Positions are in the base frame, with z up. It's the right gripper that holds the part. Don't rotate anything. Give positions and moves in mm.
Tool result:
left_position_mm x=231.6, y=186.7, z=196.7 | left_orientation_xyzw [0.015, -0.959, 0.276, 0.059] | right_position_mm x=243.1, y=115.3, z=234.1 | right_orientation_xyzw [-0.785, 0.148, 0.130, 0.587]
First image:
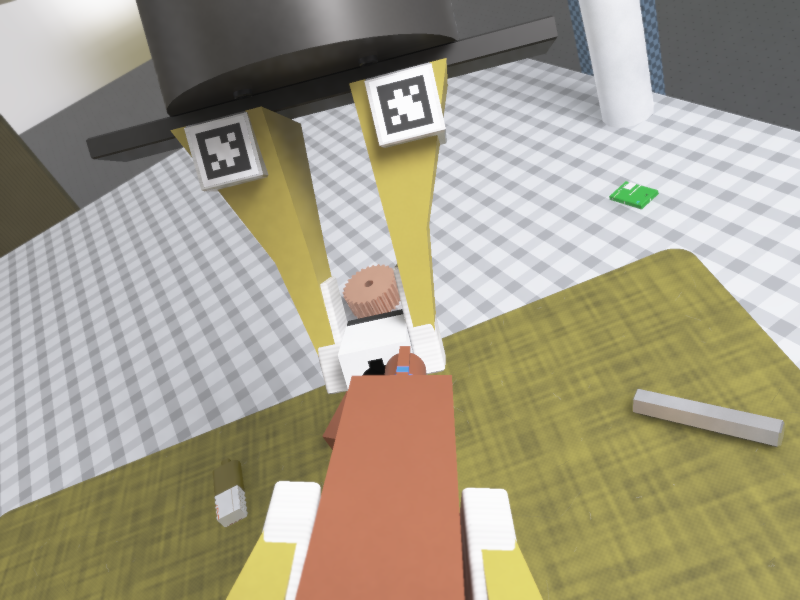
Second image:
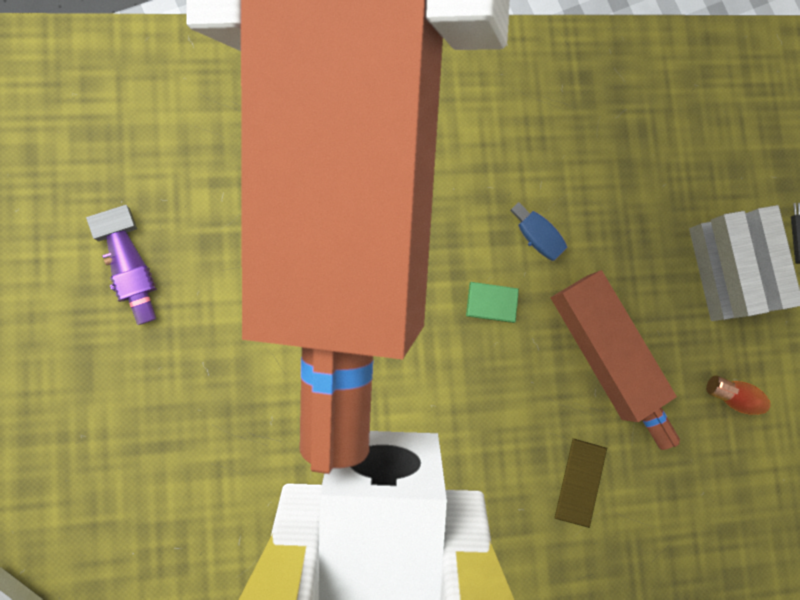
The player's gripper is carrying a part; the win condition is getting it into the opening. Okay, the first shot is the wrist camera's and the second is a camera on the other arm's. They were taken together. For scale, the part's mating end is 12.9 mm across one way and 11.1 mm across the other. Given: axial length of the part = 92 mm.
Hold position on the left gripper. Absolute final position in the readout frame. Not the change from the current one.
x=231.6, y=186.7, z=196.7
